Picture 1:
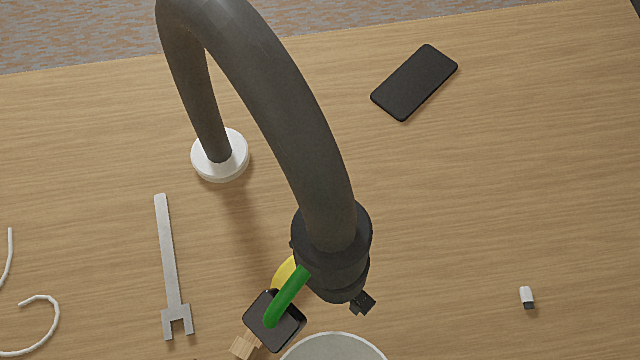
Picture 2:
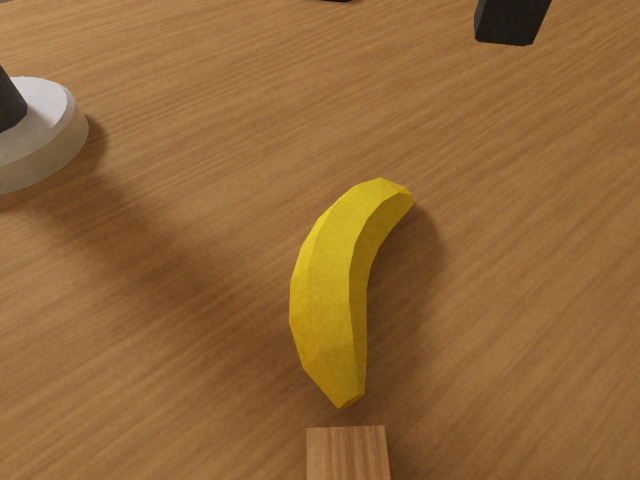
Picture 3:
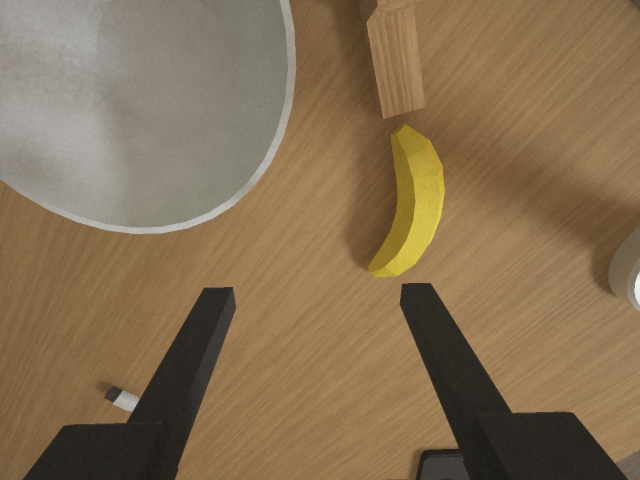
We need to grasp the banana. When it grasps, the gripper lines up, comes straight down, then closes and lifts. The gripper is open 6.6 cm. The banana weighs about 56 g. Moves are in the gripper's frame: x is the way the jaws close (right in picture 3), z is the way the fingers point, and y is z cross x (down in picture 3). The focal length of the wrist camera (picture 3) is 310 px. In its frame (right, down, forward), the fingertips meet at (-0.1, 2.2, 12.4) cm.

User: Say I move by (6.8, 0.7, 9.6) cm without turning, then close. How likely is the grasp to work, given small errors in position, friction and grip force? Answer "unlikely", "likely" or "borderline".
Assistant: borderline
